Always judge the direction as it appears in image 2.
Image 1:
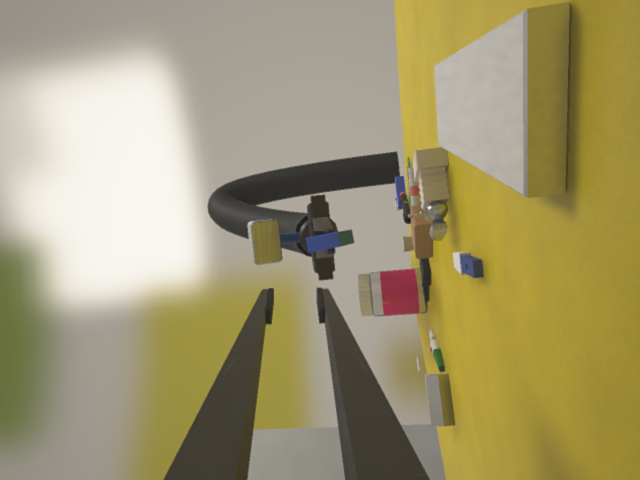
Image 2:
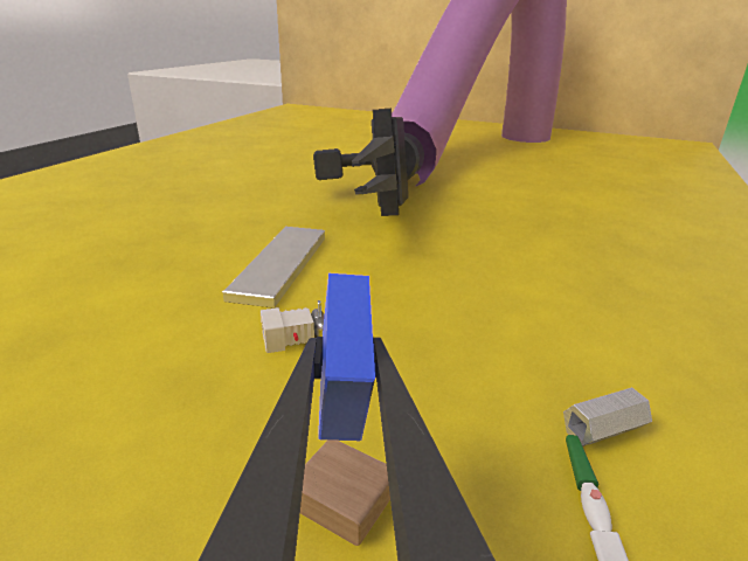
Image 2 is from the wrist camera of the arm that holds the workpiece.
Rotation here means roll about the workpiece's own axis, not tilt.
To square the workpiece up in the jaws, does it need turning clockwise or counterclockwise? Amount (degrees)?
counterclockwise, 6°

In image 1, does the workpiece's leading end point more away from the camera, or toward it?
toward
